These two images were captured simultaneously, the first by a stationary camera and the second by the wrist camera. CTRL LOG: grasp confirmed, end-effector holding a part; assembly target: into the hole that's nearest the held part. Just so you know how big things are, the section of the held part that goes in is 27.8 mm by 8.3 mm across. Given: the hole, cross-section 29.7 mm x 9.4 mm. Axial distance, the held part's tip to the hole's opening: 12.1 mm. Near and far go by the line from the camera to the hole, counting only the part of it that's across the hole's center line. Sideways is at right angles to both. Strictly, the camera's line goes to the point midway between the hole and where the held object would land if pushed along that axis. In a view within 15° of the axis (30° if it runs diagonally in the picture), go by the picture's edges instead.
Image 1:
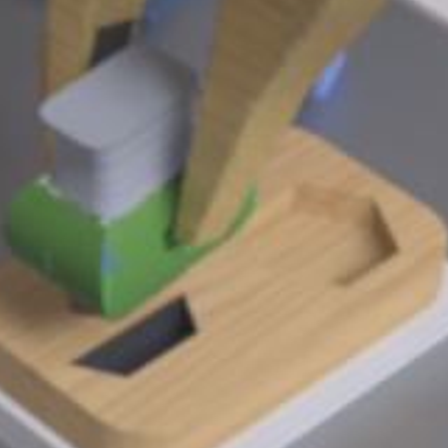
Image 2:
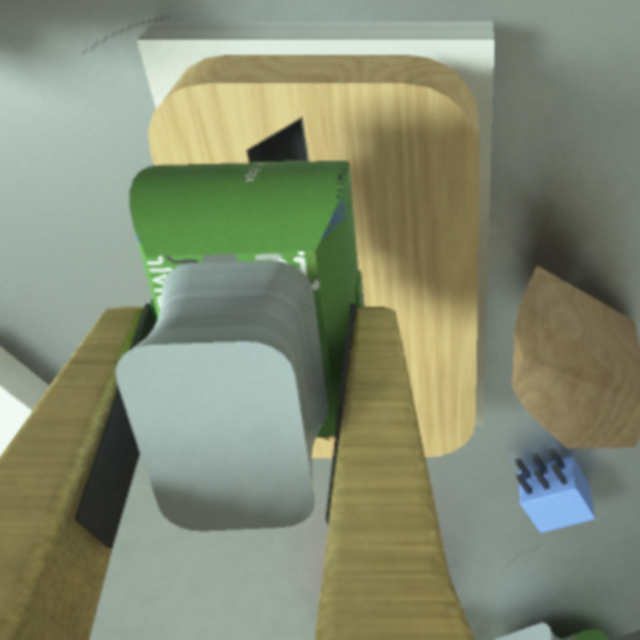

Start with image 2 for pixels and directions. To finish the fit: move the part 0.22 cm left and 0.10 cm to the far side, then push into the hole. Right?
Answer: No. Tilt the part's back end 7.7° to the far side, pivoting on its tip. Then make that move, and push it straight in.
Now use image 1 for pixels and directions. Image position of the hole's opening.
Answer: (144, 341)
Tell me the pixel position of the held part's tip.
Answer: (139, 286)
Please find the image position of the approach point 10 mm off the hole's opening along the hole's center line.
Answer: (147, 301)
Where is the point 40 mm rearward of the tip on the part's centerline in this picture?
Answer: (123, 123)
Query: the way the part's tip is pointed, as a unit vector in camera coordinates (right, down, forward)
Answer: [0.07, 0.76, 0.64]
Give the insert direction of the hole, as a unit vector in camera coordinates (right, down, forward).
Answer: [-0.05, 0.79, 0.61]
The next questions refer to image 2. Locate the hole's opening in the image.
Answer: (285, 199)
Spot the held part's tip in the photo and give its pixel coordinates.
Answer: (286, 239)
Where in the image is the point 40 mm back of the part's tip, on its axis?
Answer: (235, 404)
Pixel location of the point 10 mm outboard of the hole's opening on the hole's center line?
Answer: (274, 232)
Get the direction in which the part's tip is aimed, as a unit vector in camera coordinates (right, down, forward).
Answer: [-0.06, -0.53, 0.85]
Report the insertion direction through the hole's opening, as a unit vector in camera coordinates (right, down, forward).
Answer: [0.00, -0.63, 0.78]
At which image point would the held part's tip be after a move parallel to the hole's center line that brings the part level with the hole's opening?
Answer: (299, 198)
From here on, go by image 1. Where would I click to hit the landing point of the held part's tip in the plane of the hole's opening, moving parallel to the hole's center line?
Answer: (135, 334)
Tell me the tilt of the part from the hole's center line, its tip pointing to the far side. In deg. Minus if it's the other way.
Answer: 2.9
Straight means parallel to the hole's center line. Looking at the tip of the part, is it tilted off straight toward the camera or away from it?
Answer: Away
